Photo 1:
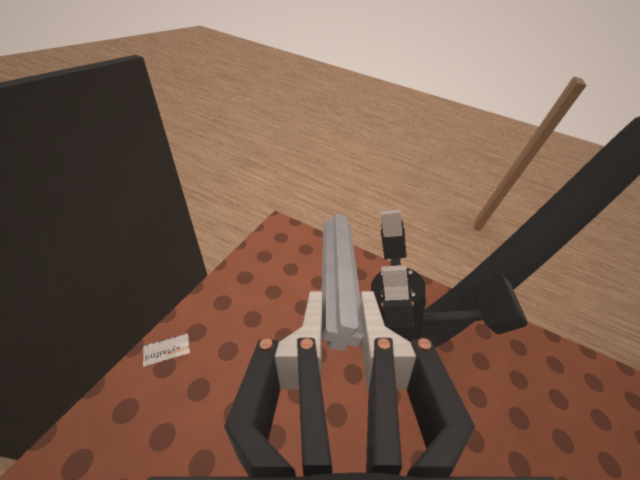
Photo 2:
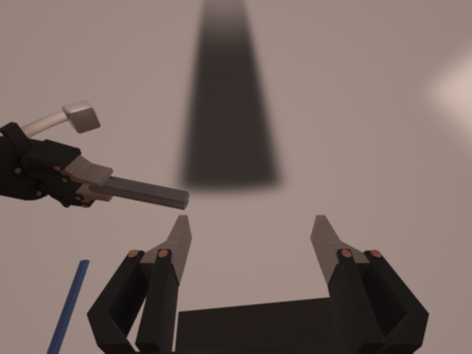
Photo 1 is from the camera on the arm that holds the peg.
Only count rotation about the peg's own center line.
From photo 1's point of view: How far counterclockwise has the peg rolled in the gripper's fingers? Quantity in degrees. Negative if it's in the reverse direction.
-17
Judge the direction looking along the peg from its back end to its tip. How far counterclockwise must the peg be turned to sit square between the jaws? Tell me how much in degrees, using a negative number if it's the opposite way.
17
